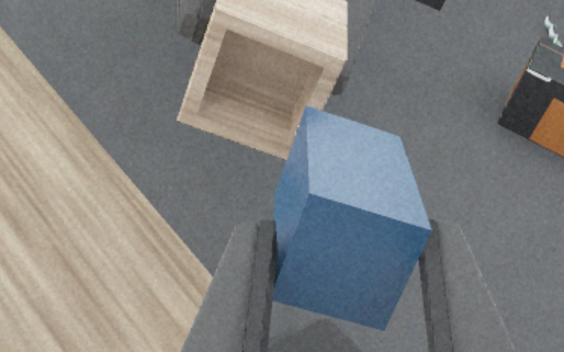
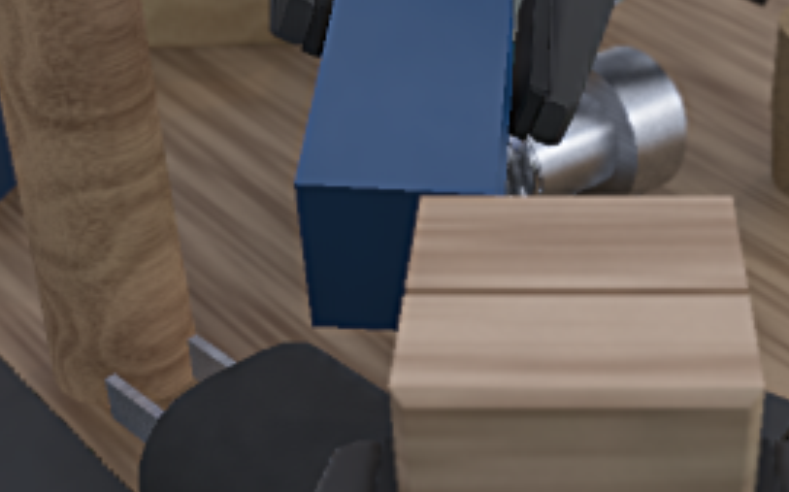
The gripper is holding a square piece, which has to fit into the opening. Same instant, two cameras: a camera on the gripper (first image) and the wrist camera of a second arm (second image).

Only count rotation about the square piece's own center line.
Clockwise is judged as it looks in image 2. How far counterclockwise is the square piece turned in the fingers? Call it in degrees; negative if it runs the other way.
20.3

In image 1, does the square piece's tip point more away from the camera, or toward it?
away

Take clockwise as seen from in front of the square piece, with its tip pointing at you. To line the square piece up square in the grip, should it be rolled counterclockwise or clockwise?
clockwise

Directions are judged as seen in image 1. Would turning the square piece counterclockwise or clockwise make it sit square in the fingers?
counterclockwise

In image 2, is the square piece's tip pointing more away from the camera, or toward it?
toward

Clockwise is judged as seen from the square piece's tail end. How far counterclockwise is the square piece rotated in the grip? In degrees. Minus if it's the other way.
-20.3
